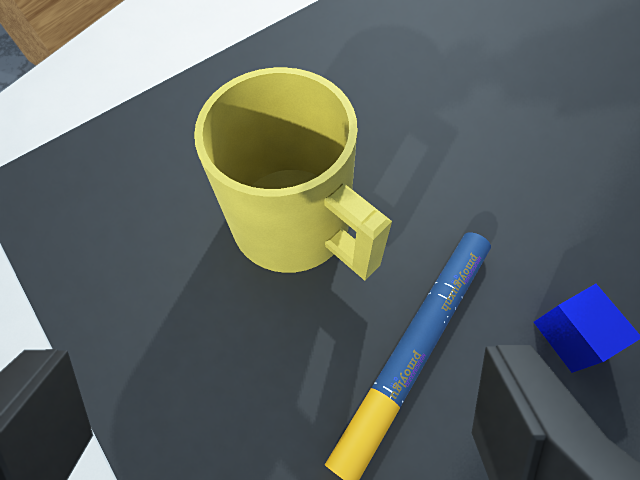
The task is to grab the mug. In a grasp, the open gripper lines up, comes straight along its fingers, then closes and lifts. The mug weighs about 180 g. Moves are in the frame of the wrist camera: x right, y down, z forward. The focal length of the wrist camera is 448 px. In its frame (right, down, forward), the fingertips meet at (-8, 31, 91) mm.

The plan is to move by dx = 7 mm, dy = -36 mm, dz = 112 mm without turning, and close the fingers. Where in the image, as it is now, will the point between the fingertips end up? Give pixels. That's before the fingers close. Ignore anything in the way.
(318, 227)

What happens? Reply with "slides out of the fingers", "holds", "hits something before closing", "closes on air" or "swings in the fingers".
holds
